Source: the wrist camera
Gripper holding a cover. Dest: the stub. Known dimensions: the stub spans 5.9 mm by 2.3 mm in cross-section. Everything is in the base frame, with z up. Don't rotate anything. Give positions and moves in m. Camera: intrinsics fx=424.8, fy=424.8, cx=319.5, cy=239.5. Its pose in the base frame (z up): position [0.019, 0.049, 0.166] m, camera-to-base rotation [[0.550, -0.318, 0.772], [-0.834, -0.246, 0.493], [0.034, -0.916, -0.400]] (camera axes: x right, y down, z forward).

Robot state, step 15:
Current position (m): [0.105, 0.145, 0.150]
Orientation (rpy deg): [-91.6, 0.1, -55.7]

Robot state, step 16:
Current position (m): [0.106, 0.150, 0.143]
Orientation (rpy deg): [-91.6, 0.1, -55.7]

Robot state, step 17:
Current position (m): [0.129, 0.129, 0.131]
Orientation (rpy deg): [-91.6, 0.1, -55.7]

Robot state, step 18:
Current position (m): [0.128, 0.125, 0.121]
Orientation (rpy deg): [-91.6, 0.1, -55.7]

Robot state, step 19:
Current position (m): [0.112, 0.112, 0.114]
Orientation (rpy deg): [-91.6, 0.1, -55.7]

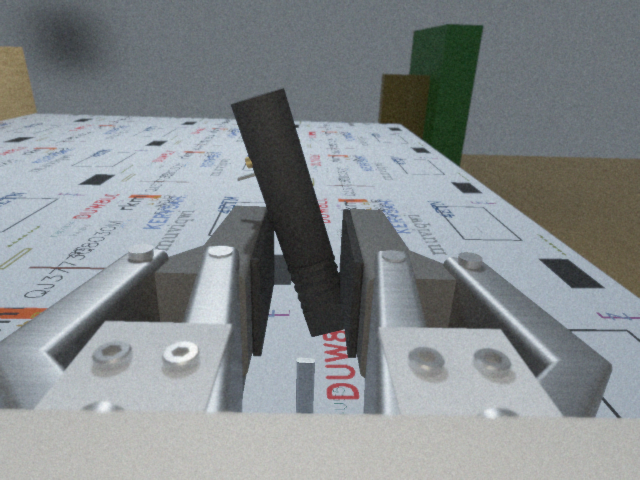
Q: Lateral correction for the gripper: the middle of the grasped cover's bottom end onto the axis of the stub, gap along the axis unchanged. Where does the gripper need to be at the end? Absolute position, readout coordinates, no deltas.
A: [0.107, 0.118, 0.114]

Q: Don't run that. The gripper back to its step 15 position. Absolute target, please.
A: [0.105, 0.145, 0.150]
